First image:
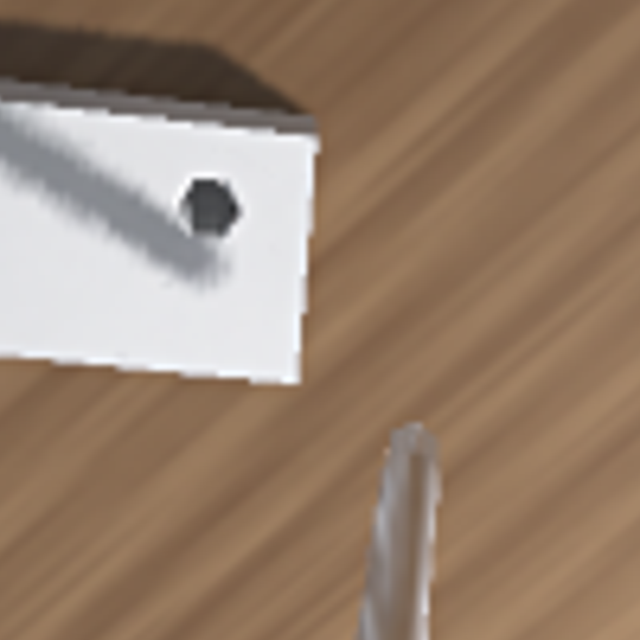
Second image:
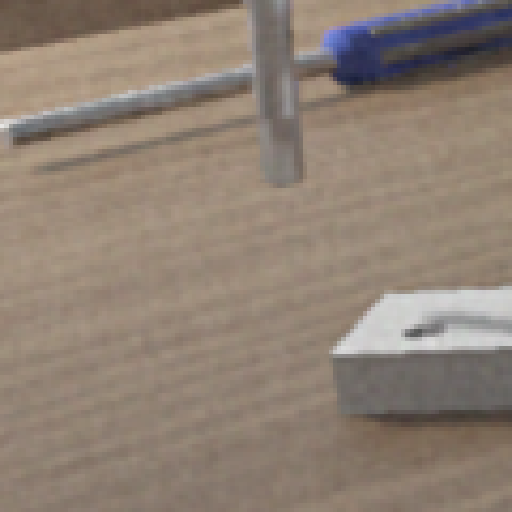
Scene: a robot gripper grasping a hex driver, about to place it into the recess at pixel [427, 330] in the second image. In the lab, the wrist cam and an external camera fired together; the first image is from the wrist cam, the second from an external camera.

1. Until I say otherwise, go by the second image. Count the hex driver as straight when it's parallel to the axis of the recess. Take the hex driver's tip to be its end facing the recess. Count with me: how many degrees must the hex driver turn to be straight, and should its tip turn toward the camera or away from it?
5 degrees, toward the camera.
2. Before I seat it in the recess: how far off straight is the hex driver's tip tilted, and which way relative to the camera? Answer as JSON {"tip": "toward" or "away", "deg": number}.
{"tip": "away", "deg": 5}
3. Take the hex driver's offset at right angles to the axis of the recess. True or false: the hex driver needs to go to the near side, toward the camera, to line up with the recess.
True
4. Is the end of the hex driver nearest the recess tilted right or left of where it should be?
left
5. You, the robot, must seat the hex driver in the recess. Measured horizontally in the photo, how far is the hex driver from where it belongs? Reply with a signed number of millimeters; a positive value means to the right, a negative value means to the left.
-16.4 mm
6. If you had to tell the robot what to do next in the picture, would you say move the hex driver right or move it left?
I'd say move it right.
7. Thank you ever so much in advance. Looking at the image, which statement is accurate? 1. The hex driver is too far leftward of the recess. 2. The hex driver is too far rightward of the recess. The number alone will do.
1
